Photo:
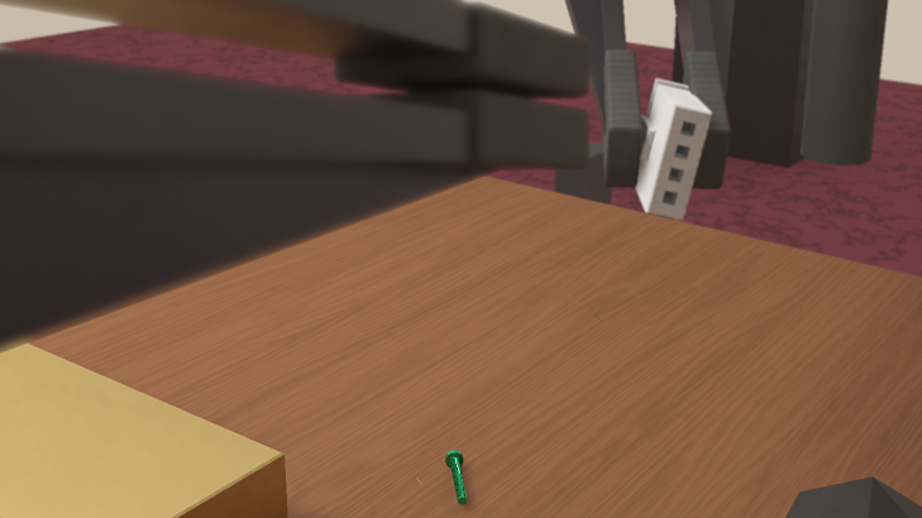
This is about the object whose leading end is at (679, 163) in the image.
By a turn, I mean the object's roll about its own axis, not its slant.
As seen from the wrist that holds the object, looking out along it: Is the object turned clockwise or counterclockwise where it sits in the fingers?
Counterclockwise
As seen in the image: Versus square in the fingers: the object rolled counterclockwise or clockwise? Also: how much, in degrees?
Clockwise, 12°
